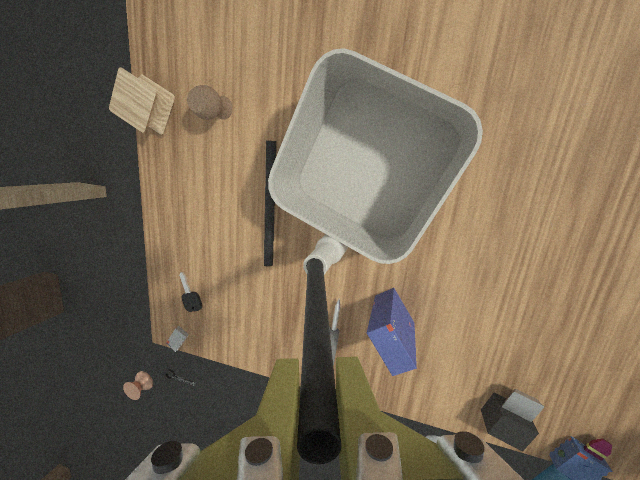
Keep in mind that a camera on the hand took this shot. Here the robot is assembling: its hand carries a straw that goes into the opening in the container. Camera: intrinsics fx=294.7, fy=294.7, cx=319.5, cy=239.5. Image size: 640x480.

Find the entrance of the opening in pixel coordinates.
x=314, y=266

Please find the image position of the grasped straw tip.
x=315, y=265

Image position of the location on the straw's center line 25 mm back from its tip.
x=315, y=280

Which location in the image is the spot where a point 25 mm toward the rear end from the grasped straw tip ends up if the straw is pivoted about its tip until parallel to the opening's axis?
x=302, y=280

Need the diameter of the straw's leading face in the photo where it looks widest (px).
15

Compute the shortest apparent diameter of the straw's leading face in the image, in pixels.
15

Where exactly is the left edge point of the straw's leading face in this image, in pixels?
x=307, y=265

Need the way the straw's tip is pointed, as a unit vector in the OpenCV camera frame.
[-0.02, -0.23, 0.97]

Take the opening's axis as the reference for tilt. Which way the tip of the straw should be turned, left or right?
It should be turned to the right.

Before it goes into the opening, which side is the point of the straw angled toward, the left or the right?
It's angled toward the left.

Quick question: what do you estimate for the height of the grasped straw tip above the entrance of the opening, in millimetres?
2

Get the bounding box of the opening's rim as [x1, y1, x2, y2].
[306, 258, 323, 275]

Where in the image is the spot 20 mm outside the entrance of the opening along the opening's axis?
x=304, y=278

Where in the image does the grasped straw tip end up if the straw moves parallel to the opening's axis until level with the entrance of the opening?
x=316, y=264
